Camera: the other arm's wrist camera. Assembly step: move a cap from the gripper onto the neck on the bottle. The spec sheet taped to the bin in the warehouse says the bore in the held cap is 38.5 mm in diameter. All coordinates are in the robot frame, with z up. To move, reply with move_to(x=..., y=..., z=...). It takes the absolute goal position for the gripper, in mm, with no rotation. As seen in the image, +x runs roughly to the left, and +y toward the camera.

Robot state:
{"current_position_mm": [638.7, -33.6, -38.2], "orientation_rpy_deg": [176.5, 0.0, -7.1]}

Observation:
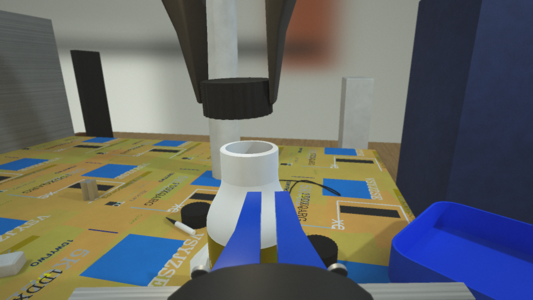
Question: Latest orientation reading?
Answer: [176.5, 0.0, -7.1]
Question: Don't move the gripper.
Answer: move_to(x=638.7, y=-33.6, z=-38.2)
